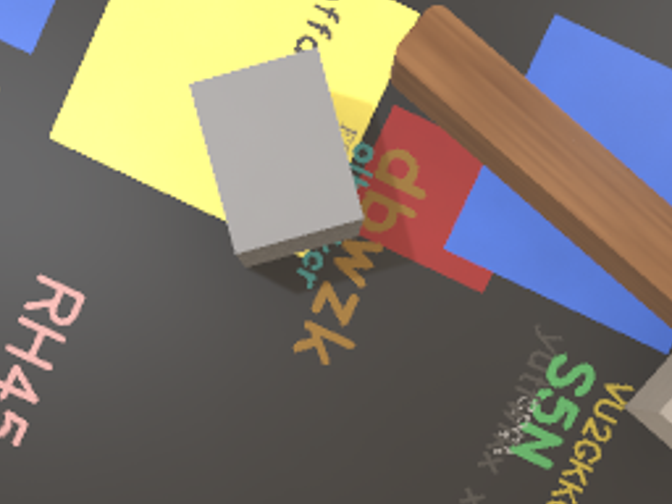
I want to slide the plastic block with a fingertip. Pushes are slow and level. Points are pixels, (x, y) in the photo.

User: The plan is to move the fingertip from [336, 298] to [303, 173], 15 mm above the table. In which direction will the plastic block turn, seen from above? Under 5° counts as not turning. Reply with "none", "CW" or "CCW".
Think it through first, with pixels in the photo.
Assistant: In the photo, it goes mostly up.
The center of mass is at [279, 165].
The push's line passes right of the center of mass.
Pushing up, right of the center of mass, turns it counterclockwise.
Answer: CCW
